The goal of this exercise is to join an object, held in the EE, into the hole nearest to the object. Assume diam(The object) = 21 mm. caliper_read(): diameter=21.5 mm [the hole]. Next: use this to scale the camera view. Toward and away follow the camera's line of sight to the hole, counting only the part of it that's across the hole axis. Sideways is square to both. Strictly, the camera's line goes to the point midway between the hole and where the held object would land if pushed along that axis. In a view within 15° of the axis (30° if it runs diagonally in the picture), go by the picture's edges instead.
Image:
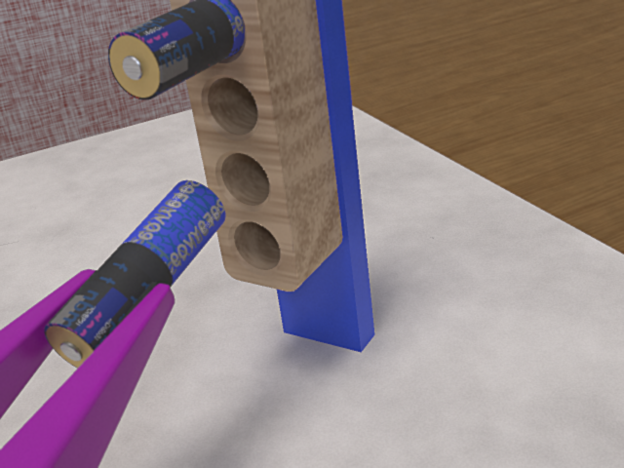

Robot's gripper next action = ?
Swing the object's rear end 9.7 degrees toward the top of the picture and 5.2 degrees toward the viewer, pivoting on its tip. Shift the object 2.8 mm toward the bottom of the picture. Then push it straight in.
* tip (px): [200, 203]
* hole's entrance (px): [242, 181]
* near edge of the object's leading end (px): [215, 192]
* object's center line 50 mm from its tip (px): [113, 302]
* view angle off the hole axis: 44.8 degrees
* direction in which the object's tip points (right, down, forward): [0.44, -0.63, 0.63]
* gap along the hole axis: 22.9 mm
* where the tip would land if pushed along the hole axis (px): [237, 176]
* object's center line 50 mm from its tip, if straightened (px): [101, 277]
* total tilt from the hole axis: 11.0 degrees
